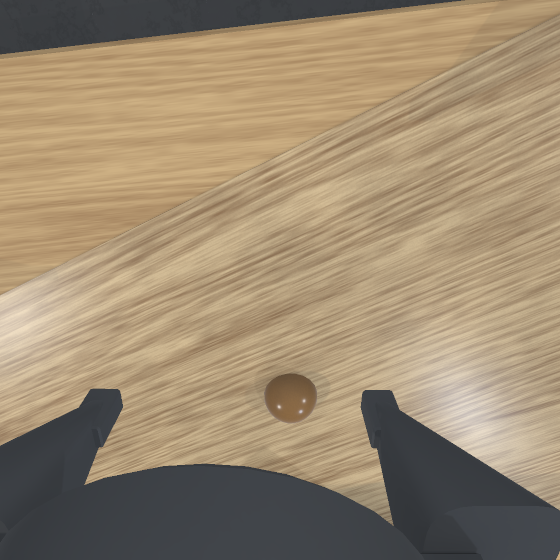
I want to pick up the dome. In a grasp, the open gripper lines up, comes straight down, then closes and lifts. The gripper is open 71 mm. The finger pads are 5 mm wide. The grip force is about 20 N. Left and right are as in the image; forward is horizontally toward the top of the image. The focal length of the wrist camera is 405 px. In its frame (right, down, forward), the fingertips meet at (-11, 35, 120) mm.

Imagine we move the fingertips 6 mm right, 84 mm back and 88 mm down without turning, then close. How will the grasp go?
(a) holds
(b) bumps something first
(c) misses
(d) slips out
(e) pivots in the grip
d

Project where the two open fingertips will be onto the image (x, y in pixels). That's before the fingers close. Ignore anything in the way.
(209, 410) and (331, 411)

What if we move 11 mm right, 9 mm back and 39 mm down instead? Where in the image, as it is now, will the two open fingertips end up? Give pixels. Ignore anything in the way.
(187, 348) and (367, 349)

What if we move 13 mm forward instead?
(115, 363) and (364, 364)

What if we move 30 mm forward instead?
(104, 309) and (370, 310)

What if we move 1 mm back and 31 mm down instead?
(151, 343) and (345, 345)

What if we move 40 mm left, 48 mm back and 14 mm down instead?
(49, 475) and (237, 475)

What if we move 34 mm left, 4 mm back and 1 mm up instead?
(8, 413) and (246, 414)

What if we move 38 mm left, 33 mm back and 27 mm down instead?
(61, 419) and (243, 419)

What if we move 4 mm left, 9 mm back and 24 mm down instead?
(140, 372) and (336, 373)
